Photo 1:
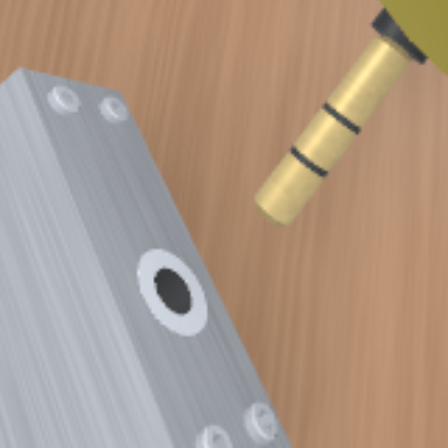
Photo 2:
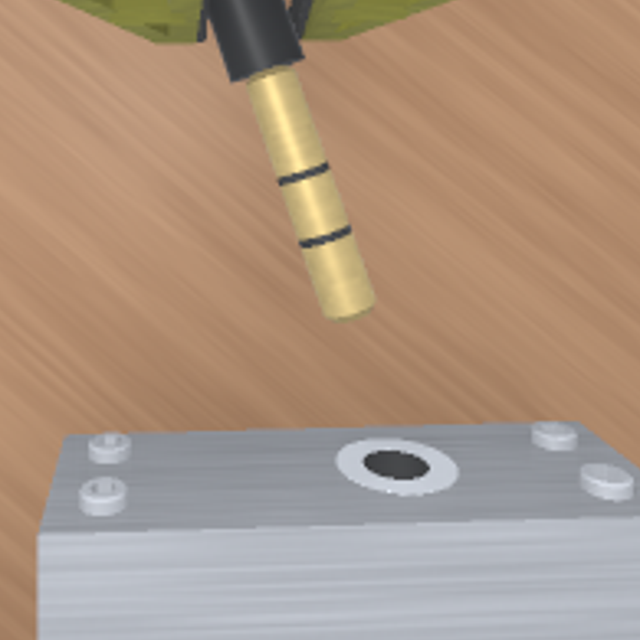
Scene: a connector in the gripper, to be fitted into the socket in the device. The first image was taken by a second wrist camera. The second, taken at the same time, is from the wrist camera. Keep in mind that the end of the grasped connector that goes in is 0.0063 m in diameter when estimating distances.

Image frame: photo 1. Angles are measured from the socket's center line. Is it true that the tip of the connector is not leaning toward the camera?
No
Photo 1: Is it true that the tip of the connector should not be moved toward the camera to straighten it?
Yes
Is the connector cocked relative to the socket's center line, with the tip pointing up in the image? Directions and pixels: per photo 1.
No
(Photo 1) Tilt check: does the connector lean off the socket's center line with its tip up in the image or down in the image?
Down
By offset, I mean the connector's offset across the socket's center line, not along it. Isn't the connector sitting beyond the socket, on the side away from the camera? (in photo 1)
Yes
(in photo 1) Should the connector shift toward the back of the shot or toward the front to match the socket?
Toward the front
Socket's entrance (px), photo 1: (173, 291)
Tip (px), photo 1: (268, 216)
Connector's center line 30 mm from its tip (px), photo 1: (396, 44)
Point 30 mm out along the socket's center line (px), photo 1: (348, 149)
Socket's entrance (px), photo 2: (395, 464)
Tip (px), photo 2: (352, 315)
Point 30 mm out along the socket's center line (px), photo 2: (382, 173)
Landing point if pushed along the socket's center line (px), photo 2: (357, 434)
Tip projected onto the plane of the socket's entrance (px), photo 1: (199, 271)
